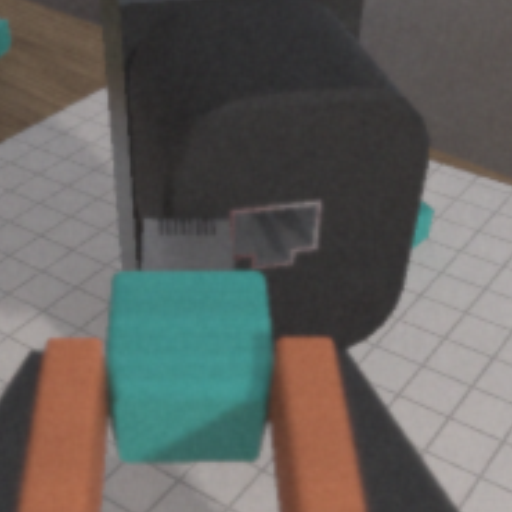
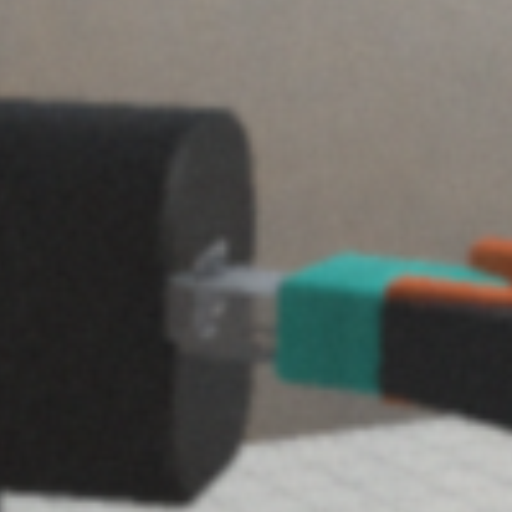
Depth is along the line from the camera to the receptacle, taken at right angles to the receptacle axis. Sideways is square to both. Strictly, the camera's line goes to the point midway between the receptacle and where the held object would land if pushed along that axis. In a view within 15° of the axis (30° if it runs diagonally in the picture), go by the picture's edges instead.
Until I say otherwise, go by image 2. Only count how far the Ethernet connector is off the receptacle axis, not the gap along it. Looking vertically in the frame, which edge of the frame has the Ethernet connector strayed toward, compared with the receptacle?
The bottom edge
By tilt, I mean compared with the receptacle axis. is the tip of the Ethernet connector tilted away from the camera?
yes
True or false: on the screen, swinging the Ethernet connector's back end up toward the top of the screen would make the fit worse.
False
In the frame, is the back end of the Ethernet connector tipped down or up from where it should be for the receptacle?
down
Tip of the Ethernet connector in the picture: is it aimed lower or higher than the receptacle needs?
higher
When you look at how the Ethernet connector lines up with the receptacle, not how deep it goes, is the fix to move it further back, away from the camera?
Yes
